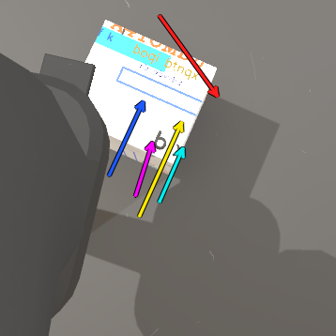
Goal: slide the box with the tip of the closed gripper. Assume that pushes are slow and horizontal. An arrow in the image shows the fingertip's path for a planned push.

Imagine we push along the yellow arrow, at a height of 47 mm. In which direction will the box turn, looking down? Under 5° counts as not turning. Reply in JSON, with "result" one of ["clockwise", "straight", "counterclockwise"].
{"result": "counterclockwise"}
